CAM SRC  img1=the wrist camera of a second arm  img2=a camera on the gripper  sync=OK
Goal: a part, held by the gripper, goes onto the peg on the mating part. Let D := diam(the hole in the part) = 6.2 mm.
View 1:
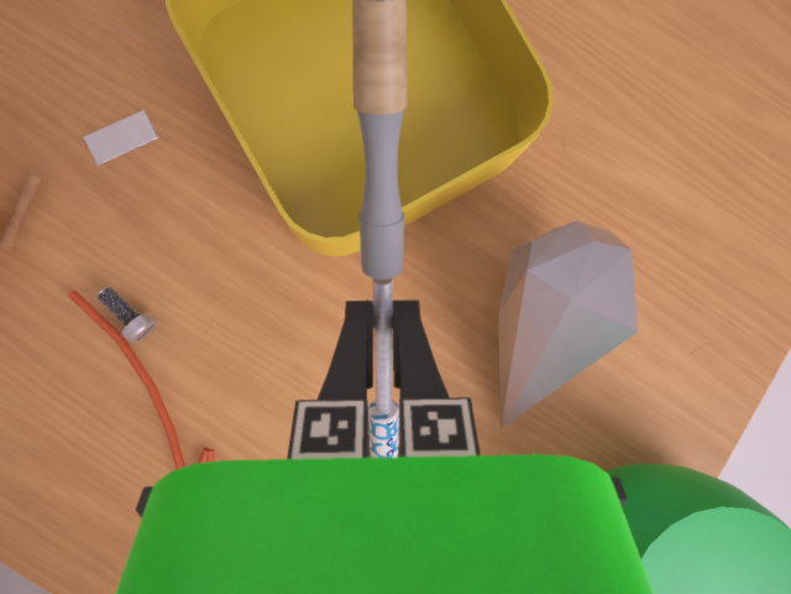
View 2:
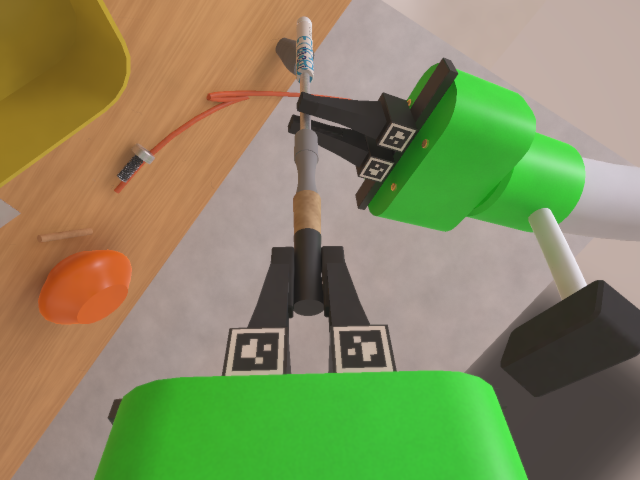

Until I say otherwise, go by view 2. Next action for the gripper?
It's lined up and straight, so guide it straight on.
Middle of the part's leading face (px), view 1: x=382, y=267
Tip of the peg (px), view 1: x=382, y=279
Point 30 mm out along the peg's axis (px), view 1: x=381, y=185
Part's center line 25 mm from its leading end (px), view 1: x=381, y=188
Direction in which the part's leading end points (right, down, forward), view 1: [-0.01, 0.78, 0.62]
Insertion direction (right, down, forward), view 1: [-0.01, 0.78, 0.63]
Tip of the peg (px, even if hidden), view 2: x=305, y=133
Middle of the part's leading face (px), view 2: x=305, y=138
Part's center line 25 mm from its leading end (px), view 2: x=306, y=169
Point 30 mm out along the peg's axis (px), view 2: x=306, y=170
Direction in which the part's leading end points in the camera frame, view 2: [-0.03, -0.76, 0.65]
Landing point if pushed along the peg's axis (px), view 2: x=305, y=133
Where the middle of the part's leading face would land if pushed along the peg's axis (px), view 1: x=382, y=279
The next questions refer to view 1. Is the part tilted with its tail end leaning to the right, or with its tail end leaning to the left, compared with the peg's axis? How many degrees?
0°
